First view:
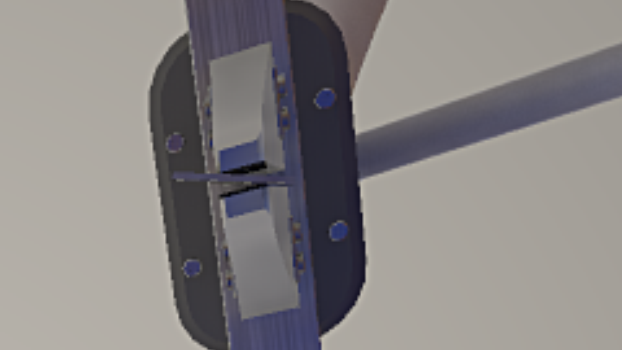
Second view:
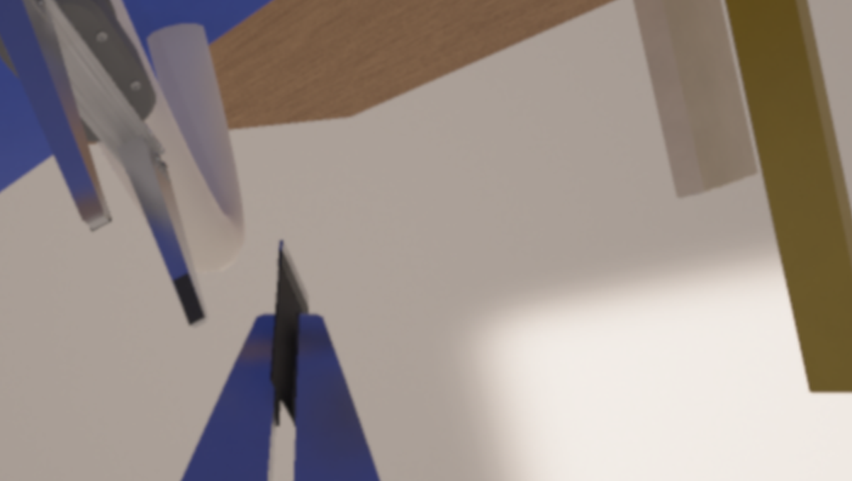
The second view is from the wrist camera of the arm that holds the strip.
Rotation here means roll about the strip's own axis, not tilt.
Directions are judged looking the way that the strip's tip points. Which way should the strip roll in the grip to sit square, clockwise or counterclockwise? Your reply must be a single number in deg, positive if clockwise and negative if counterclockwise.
18
